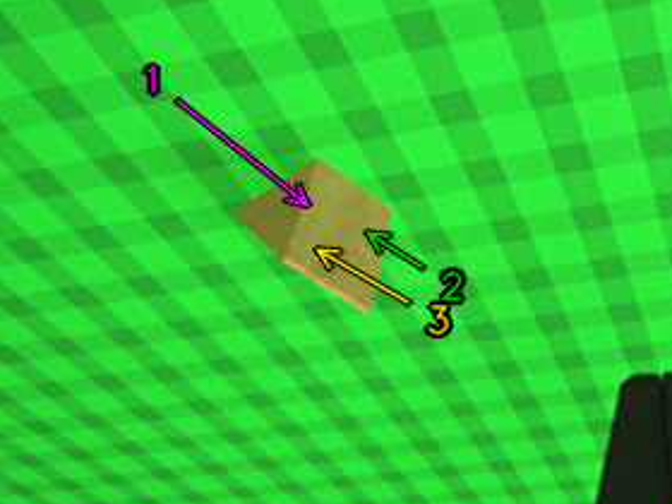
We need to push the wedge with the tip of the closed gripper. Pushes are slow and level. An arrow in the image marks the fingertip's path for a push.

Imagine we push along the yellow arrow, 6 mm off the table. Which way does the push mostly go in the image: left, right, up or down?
left

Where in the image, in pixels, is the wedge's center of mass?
(317, 235)

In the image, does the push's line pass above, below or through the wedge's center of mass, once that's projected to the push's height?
Below it

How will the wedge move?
It slides, and turns clockwise by about 25° (seen from above).
